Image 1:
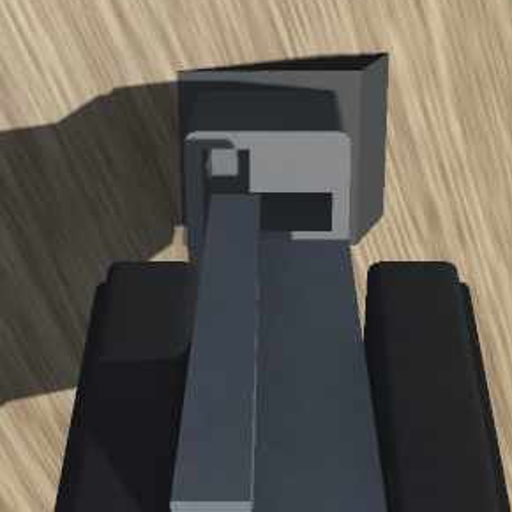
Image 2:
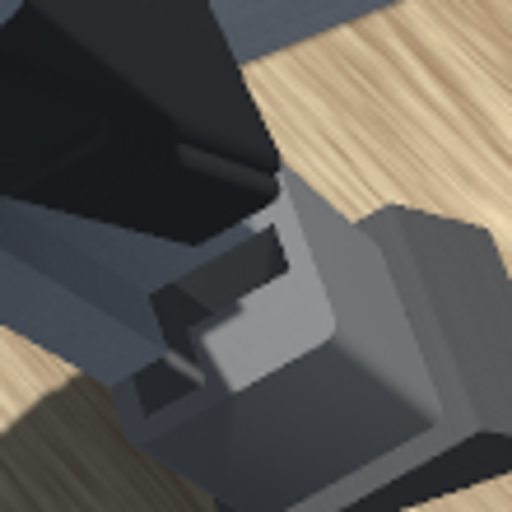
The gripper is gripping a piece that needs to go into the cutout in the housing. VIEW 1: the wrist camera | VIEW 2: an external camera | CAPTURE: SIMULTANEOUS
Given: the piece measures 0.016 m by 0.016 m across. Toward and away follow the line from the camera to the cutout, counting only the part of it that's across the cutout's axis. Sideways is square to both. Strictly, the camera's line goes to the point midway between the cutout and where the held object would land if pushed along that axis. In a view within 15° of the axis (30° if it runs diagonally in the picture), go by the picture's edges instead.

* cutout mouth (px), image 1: (267, 212)
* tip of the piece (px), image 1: (280, 257)
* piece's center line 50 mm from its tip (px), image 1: (283, 505)
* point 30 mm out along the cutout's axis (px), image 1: (264, 300)
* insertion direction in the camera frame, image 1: [0.00, -0.40, 0.92]
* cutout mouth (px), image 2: (201, 292)
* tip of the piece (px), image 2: (164, 256)
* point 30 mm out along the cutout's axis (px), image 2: (31, 162)
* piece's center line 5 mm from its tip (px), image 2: (138, 238)
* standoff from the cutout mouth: 11.4 mm
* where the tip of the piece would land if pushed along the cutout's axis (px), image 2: (224, 302)
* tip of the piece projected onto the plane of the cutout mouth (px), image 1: (280, 227)
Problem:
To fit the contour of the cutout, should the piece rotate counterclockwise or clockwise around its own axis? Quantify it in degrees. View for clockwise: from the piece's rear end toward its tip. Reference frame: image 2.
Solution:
0 degrees
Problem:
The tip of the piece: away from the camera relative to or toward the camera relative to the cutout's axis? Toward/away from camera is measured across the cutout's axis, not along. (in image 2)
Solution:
toward
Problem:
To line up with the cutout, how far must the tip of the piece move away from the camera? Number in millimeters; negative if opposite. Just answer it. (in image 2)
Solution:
2.6
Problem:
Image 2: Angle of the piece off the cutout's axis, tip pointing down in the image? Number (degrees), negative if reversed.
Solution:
-2
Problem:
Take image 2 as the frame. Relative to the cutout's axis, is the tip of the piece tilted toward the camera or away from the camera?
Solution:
away
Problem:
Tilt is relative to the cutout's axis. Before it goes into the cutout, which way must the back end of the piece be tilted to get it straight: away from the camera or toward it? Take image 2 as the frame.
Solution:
The back end must be tilted 3° away from the camera.
